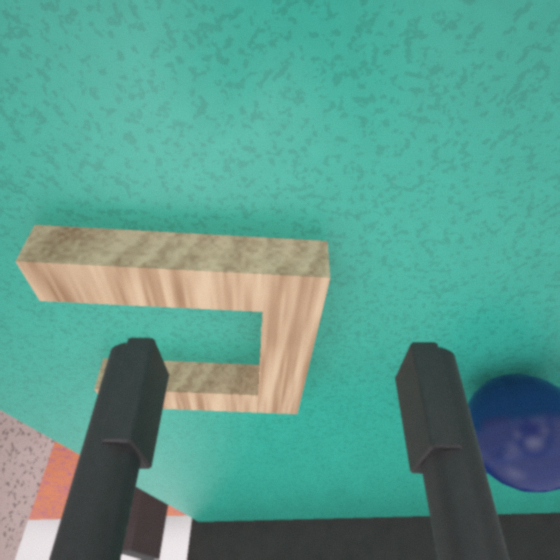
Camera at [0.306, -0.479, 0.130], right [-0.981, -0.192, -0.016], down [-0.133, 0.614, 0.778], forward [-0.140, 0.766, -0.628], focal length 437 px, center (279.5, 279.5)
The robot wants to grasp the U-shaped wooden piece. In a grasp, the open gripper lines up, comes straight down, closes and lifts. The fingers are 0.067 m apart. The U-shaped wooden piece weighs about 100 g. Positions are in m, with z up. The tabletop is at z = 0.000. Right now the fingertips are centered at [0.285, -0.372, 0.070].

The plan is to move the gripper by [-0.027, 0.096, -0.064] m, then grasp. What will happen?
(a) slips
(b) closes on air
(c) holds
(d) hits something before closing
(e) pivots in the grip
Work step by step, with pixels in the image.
Open fingertips: [236, 343] and [358, 345]
Their height above the table: 0.007 m
Way in: clear.
The fingers overlap it by 0.014 m from their tips.
Width at the pads: 0.025 m
Once gripped, the pads press on it head-on.
Weight: about 100 g
Center of mass: [218, 341], 0.036 m horizontally from the middle of where it's gripped
The pads can hold that.
Answer: c
